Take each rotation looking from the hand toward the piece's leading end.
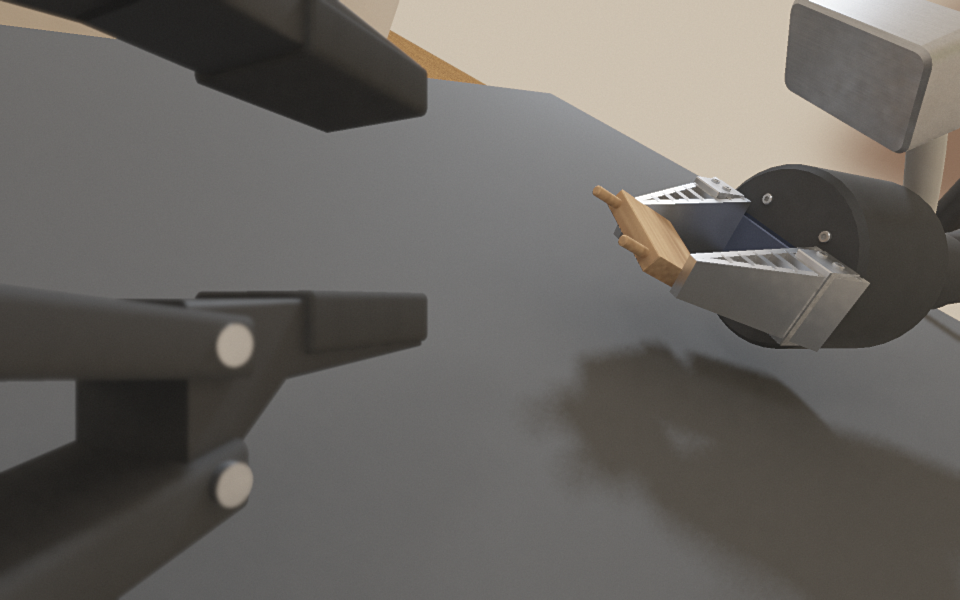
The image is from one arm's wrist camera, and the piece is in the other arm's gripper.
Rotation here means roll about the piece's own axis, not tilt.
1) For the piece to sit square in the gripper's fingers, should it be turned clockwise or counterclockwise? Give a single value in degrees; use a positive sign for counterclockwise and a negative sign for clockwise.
-13
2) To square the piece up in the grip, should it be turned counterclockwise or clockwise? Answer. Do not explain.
Clockwise
